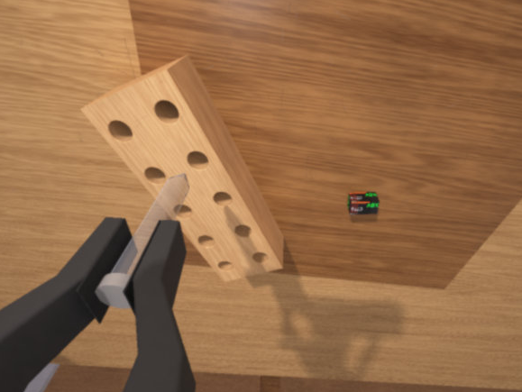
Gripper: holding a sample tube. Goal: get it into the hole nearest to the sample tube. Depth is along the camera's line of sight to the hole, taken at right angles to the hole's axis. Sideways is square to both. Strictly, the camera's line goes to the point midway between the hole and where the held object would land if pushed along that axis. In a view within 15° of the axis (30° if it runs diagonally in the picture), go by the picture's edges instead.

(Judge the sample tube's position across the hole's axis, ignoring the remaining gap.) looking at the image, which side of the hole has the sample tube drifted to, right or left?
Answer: left
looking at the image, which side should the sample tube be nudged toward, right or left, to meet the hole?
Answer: right
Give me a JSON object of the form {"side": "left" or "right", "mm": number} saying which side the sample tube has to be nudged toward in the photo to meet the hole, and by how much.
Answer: {"side": "right", "mm": 3.2}
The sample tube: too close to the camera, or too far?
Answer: Too close
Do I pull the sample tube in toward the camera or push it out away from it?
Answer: Push it out away from the camera, 5.5 mm.
